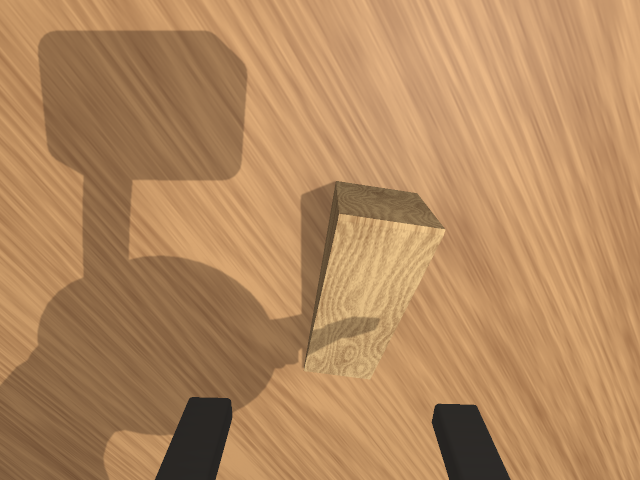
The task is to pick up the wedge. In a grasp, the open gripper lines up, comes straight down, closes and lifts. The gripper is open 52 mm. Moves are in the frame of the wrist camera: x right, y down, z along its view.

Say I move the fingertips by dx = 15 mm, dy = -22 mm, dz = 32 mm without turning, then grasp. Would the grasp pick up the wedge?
No.

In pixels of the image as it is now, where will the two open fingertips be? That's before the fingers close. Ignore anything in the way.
[298, 303] and [449, 307]

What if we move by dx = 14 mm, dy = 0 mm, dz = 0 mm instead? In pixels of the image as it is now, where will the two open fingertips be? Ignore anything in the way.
[287, 407] and [487, 413]
